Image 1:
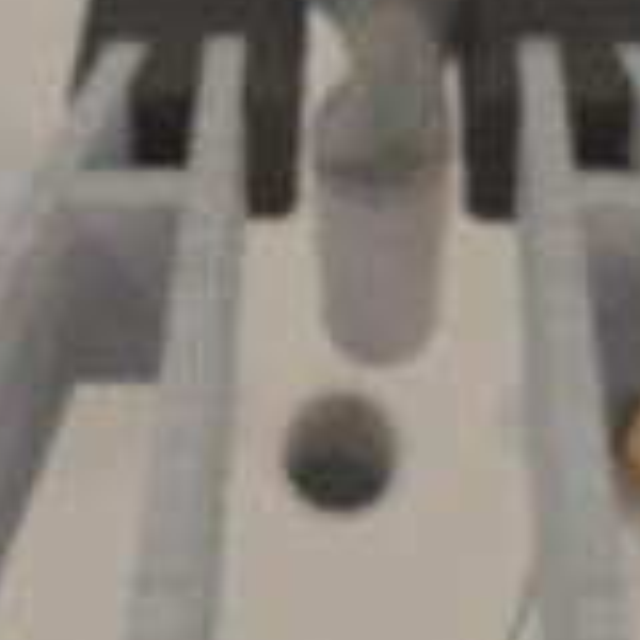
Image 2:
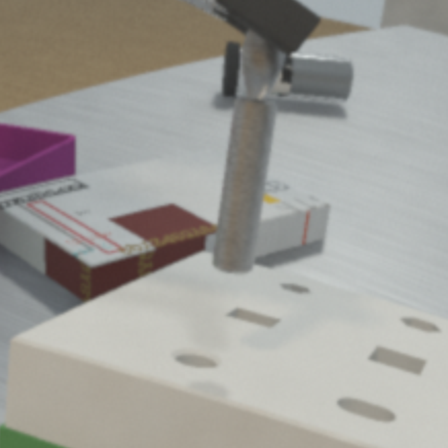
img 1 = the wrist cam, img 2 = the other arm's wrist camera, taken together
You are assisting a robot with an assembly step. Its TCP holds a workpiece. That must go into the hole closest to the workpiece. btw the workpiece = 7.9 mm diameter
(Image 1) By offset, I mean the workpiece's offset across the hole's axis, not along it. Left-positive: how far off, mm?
-1 mm

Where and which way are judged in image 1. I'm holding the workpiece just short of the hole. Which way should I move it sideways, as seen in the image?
Left.

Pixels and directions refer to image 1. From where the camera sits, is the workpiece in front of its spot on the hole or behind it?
behind

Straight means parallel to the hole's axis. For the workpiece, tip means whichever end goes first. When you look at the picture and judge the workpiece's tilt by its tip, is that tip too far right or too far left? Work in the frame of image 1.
The tip is too far right.

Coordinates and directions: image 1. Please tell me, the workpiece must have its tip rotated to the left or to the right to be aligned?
To the left.

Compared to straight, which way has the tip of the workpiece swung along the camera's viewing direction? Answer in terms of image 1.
Away from the camera

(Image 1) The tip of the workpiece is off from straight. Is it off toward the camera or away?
away
